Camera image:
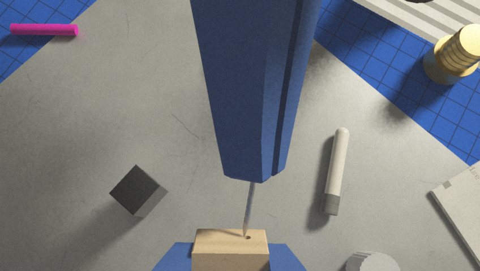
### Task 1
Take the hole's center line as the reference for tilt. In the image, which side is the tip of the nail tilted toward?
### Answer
Left
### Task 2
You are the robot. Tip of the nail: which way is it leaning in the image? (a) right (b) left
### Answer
b
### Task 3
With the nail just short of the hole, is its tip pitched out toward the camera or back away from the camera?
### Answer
Out toward the camera
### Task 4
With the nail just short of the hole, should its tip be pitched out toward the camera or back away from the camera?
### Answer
Back away from the camera
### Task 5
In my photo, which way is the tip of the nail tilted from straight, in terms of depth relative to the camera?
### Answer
Toward the camera
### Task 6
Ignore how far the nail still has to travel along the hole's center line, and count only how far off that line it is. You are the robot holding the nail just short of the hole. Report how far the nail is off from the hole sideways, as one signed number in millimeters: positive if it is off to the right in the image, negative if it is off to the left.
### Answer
-1.3 mm
